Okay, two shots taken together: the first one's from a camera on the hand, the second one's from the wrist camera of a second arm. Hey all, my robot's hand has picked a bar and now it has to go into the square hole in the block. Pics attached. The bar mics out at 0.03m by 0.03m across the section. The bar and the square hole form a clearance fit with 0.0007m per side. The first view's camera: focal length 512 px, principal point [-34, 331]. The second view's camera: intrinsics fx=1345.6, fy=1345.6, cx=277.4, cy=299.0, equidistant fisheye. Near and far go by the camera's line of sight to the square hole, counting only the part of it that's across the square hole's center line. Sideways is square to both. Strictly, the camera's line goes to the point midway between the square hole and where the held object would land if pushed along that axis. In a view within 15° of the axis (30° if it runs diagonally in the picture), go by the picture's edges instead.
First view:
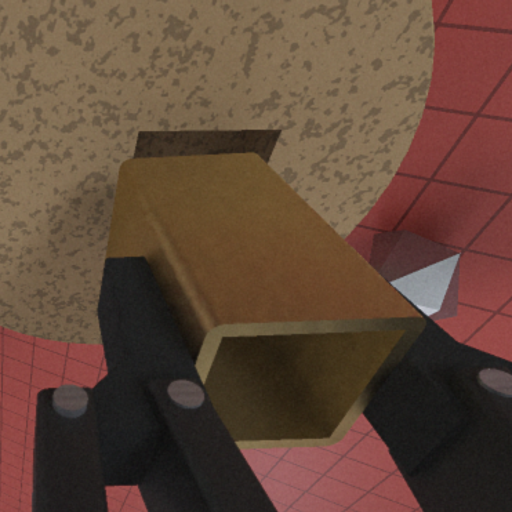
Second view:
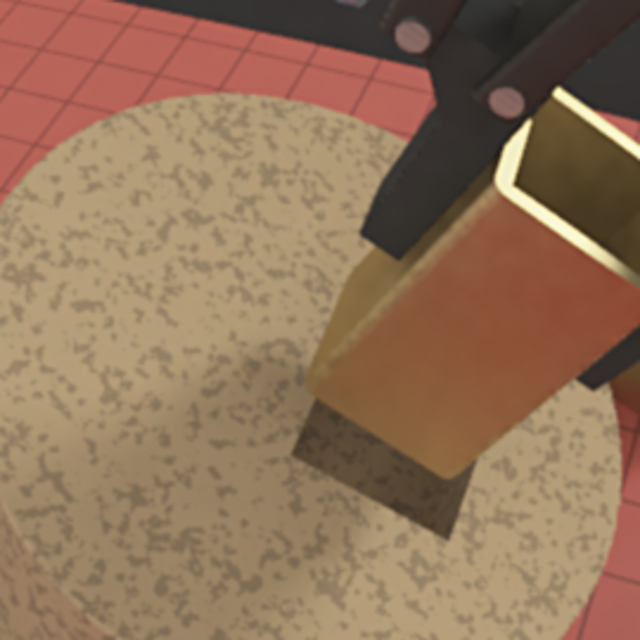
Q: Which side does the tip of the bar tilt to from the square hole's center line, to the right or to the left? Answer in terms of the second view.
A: Left
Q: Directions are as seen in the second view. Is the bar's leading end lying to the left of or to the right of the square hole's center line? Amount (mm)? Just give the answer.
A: 6.3 mm left
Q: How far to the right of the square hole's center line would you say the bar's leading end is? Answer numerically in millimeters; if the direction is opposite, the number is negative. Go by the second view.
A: -6.3
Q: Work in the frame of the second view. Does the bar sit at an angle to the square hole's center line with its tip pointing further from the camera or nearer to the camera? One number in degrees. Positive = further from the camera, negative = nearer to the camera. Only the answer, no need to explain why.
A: -7
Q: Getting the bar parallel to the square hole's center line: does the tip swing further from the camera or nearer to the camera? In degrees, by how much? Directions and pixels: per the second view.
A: 7° further
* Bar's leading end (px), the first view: [175, 217]
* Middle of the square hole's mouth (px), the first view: [190, 190]
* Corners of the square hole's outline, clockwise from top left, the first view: [138, 131], [281, 129], [234, 240], [116, 239]
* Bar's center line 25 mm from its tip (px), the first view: [214, 281]
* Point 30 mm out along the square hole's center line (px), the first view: [220, 270]
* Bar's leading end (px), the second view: [400, 372]
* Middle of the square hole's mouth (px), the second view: [398, 428]
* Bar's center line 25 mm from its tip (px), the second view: [484, 292]
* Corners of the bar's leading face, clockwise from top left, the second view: [351, 267], [489, 359], [452, 484], [300, 387]
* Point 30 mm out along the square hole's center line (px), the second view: [477, 345]
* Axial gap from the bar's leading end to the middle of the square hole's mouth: 12.9 mm
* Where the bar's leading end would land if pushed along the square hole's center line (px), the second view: [369, 407]
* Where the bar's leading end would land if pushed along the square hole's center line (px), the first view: [165, 186]
